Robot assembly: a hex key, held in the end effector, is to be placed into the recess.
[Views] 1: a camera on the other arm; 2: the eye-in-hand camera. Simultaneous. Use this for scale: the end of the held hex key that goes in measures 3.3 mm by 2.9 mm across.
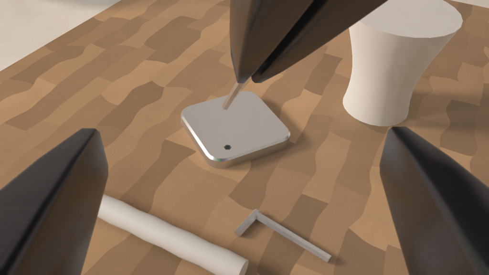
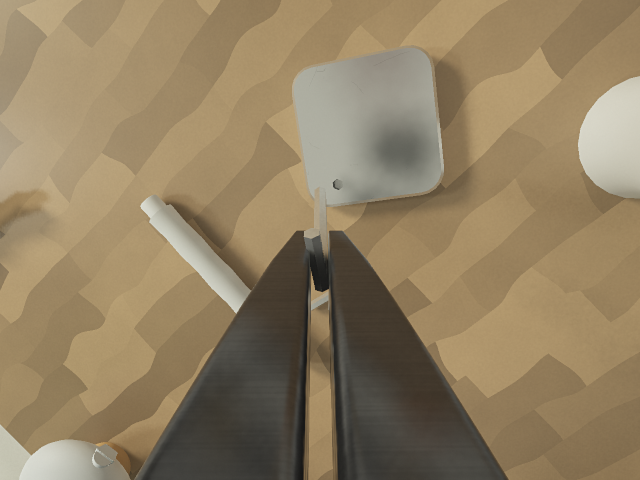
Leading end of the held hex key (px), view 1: [225, 107]
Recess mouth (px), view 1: [227, 147]
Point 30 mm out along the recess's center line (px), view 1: [228, 94]
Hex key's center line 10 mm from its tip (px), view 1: [232, 95]
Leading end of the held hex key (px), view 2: [320, 191]
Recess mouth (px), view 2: [337, 184]
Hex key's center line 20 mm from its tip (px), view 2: [320, 236]
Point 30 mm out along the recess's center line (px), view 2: [321, 192]
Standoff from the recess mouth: 23.8 mm
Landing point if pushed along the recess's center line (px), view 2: [333, 185]
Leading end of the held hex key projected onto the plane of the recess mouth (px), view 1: [225, 148]

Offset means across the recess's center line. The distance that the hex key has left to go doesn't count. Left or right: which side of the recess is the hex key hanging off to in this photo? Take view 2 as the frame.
left

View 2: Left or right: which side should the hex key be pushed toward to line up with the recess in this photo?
right

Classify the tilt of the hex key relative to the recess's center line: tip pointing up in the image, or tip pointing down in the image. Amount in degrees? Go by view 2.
26° up

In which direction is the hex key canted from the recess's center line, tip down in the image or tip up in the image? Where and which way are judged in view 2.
Up

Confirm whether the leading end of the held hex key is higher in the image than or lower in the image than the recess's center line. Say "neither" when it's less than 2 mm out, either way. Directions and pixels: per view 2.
neither

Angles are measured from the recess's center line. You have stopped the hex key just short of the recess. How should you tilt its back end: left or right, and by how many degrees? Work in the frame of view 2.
Left, 10°

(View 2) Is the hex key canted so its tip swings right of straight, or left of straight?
Left
